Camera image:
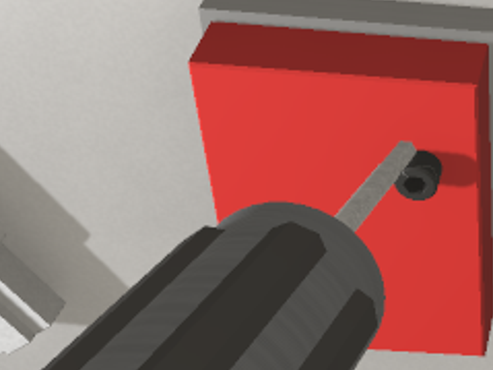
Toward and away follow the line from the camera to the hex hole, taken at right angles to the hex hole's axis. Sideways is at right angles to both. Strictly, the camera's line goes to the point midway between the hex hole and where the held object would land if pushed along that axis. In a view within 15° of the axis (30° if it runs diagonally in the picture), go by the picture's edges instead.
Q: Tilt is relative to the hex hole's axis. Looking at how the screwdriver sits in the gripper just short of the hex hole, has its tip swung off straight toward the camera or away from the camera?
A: Its tip has swung 17° away from the camera.

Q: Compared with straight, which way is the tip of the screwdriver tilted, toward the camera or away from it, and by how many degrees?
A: Away from the camera, 17°

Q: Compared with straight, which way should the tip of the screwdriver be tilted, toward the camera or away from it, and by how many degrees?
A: Toward the camera, 17°

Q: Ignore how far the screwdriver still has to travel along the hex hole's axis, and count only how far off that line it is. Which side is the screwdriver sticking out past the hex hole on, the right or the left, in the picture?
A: left

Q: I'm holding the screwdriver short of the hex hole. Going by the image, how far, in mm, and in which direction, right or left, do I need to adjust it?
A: 2.7 mm, right

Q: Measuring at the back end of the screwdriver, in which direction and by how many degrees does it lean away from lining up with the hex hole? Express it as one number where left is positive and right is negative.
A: +8°

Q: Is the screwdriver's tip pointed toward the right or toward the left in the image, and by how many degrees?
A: Toward the right, 8°

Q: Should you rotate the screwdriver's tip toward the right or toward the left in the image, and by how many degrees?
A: Toward the left, 8°

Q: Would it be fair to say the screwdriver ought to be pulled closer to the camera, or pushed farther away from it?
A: pushed

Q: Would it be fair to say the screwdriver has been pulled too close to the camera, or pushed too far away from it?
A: pulled

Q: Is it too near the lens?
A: Yes
